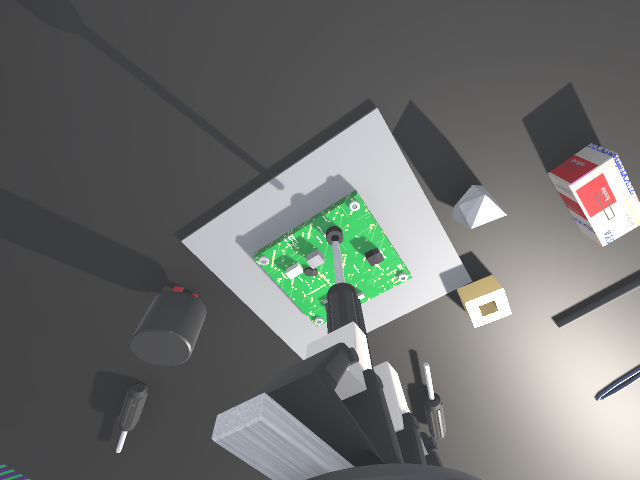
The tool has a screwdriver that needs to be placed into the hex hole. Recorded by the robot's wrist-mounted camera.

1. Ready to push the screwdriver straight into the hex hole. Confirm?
Yes. It's lined up and straight, so slide it straight in.
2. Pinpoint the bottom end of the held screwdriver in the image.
(335, 243)
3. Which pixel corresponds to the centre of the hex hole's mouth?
(334, 238)
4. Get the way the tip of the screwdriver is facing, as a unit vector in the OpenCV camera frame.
[-0.03, -0.52, 0.86]
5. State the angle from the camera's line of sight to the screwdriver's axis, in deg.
31
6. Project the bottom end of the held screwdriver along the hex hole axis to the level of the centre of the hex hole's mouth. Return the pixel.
(334, 238)
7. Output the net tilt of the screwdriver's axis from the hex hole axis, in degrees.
0
